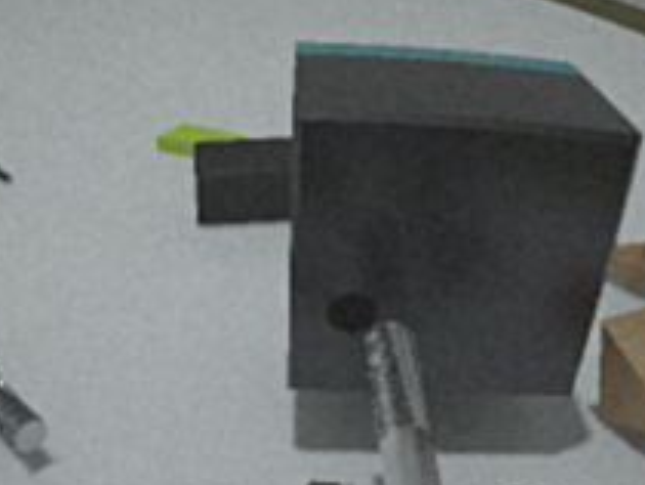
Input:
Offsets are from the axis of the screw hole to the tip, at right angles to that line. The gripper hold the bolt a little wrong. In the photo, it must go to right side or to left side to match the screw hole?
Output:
Left side
